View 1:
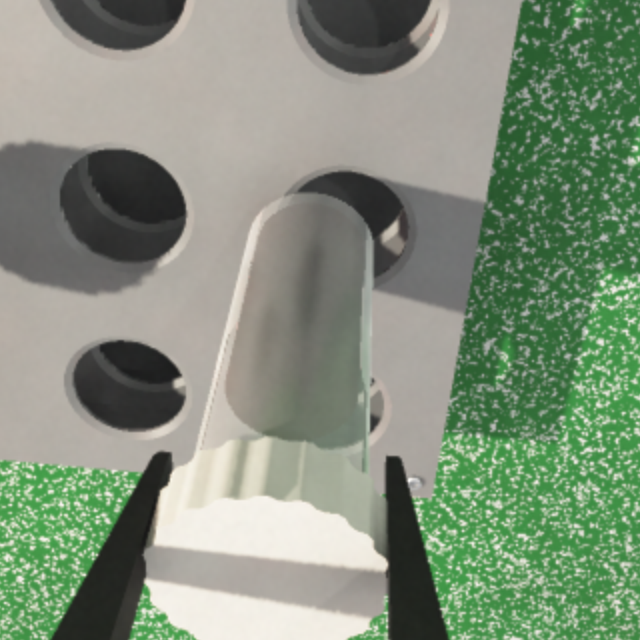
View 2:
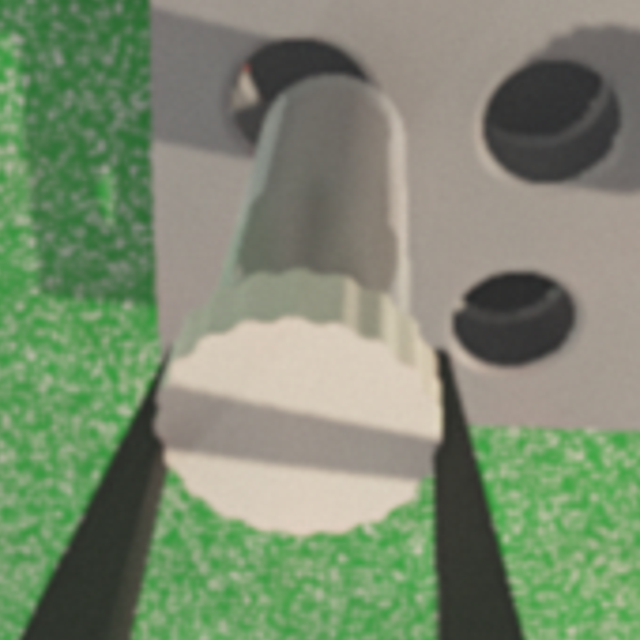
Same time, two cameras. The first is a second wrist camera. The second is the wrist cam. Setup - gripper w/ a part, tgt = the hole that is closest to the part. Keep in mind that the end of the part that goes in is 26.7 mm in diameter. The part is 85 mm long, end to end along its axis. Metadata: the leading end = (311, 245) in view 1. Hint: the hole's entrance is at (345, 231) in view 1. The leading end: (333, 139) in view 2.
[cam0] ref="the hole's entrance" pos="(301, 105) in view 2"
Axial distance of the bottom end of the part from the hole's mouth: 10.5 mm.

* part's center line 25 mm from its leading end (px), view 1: (301, 314)
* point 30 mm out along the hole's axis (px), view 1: (339, 300)
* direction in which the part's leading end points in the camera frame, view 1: [0.02, -0.54, 0.84]
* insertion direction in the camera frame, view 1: [0.02, -0.48, 0.88]
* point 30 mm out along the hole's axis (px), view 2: (287, 183)
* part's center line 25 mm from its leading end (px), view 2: (325, 200)
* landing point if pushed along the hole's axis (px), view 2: (336, 114)
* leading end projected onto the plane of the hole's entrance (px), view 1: (314, 223)
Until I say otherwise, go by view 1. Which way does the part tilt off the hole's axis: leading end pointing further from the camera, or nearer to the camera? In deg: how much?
4 degrees nearer
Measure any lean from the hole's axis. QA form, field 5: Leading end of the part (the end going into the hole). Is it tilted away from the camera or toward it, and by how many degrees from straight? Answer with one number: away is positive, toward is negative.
-4°
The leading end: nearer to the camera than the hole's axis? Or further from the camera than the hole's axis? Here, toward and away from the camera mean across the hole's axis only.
nearer
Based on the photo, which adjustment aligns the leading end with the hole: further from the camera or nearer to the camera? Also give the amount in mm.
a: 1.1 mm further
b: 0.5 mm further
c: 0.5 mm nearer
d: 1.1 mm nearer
a
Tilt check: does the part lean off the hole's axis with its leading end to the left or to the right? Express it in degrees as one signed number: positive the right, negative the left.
-1
